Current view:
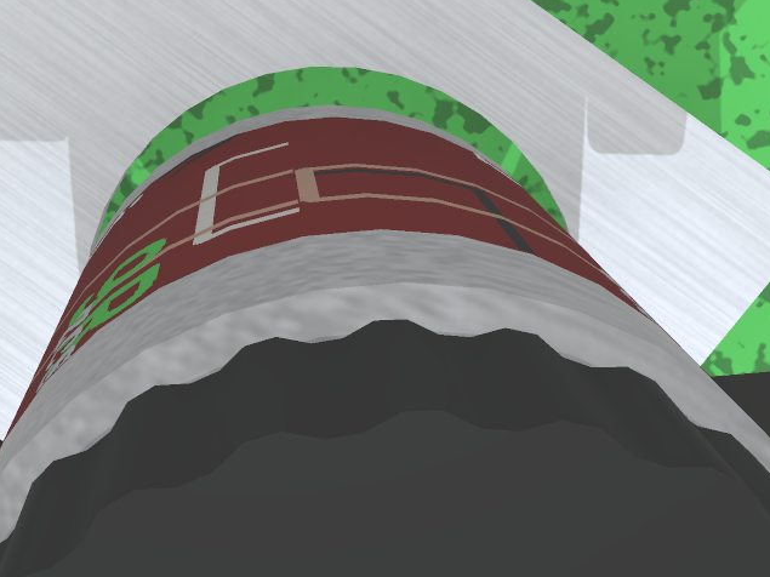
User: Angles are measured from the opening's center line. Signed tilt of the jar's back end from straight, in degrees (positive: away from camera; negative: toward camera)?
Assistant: +2°
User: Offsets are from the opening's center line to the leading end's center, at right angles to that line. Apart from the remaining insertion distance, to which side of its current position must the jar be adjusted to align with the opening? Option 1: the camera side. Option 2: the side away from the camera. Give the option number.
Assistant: 1
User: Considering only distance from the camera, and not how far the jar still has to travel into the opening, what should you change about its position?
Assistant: Move it closer to the camera
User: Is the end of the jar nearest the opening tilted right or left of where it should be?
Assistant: left
